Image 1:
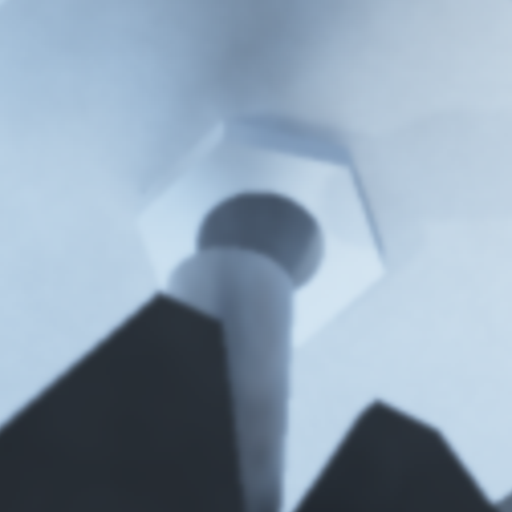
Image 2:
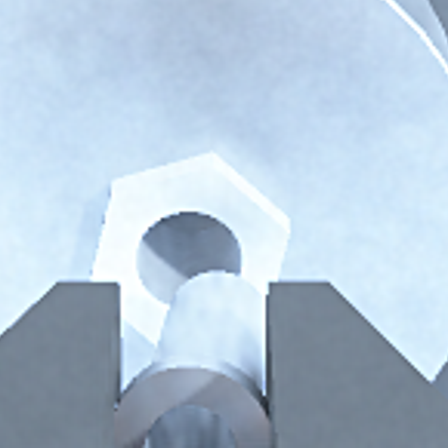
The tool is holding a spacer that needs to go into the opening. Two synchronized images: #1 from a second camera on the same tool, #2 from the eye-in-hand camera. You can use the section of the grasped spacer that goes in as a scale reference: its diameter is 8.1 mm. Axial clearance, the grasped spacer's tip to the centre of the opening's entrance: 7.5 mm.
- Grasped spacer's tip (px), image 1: (230, 292)
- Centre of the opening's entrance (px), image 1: (260, 245)
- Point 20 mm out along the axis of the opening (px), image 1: (247, 466)
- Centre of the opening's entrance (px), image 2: (188, 260)
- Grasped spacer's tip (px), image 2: (218, 324)
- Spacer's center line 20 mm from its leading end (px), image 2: (193, 441)
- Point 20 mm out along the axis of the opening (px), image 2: (183, 414)
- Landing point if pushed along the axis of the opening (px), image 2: (218, 272)
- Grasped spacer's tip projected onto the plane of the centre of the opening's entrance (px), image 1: (235, 218)

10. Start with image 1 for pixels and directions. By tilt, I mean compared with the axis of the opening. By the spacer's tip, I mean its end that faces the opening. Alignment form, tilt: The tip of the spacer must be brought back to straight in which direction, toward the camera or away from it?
The tip must be brought back 12° away from the camera.

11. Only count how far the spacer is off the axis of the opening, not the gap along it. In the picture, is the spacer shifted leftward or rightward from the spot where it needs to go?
It's shifted leftward.

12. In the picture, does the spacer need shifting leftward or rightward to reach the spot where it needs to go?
It needs shifting rightward.

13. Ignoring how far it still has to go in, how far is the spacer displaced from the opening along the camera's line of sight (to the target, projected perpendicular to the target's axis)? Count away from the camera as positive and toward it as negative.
-2 mm

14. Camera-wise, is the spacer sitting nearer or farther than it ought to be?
nearer

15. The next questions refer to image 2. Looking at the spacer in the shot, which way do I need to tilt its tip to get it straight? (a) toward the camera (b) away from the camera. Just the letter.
a

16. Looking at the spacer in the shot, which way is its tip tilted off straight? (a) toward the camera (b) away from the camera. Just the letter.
b

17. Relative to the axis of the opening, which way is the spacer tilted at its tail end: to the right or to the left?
Left

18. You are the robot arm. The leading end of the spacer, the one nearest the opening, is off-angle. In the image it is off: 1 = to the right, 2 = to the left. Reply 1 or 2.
1
